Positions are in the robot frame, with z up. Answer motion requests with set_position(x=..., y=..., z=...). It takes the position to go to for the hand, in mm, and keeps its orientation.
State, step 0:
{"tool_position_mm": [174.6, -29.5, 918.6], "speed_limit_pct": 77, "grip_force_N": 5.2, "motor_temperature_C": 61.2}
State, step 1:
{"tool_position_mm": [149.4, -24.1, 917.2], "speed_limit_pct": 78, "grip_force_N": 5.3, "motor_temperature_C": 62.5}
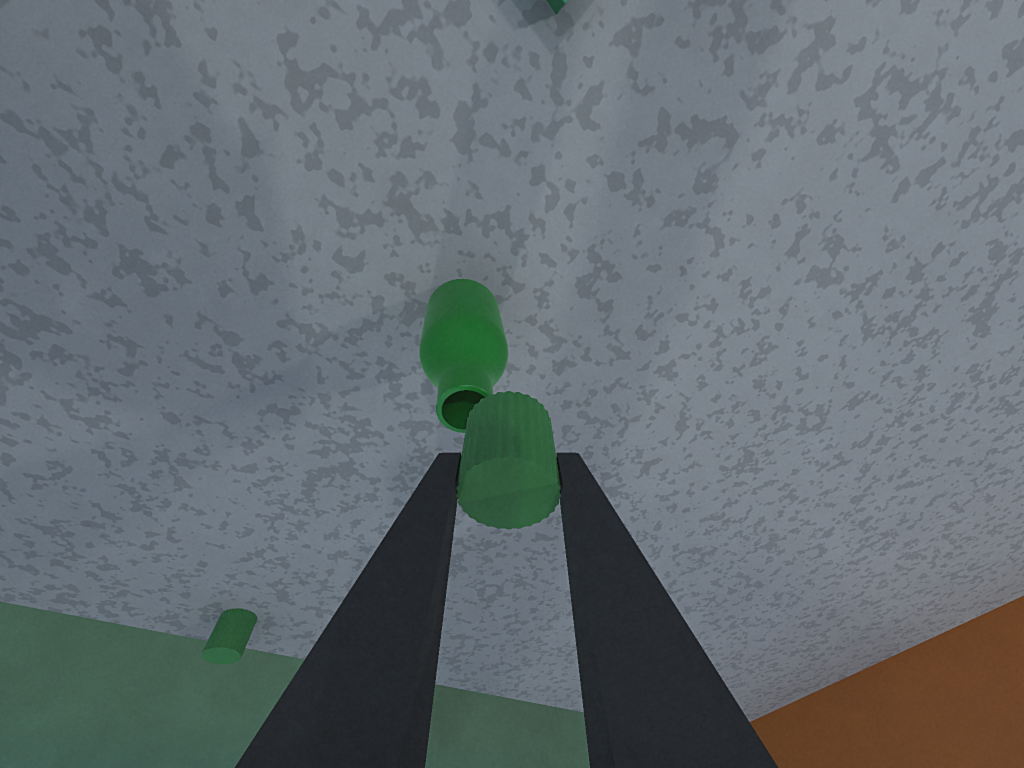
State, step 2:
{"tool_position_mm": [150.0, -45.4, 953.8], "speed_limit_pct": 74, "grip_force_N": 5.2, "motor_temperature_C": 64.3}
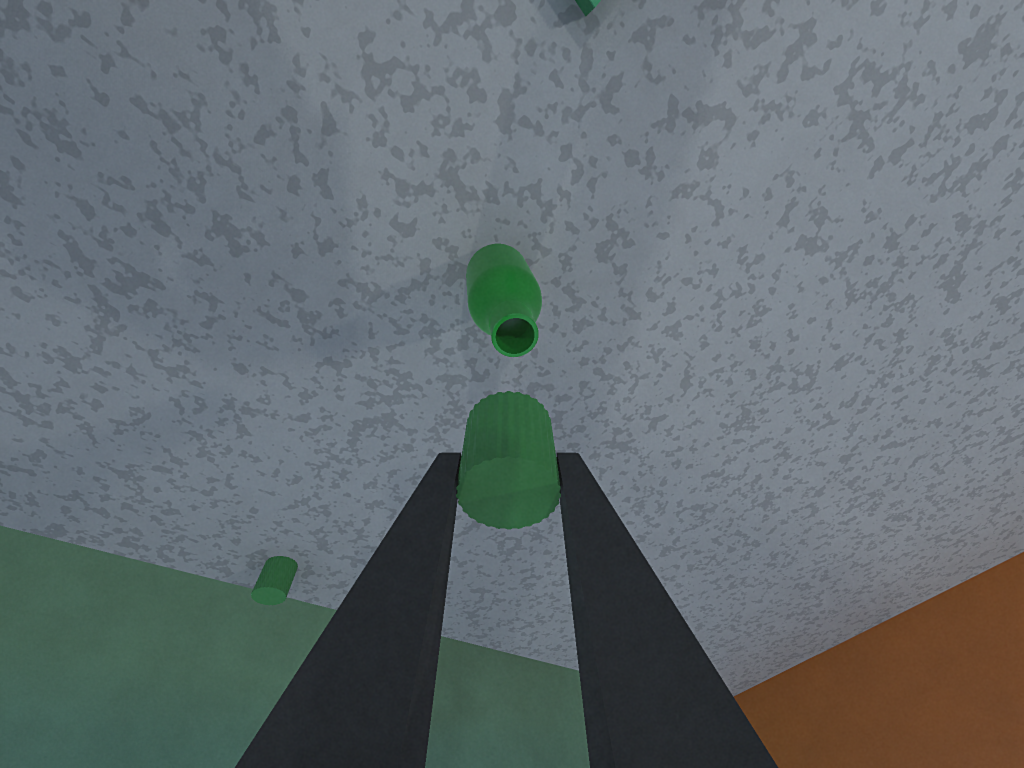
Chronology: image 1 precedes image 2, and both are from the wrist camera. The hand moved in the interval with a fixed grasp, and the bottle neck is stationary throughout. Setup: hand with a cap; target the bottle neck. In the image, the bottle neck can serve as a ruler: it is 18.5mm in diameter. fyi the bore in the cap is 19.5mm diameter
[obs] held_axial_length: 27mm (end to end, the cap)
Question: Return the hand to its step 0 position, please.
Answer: set_position(x=174.6, y=-29.5, z=918.6)

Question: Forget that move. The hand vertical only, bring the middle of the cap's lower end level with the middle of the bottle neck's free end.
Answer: set_position(x=150.0, y=-45.4, z=909.2)
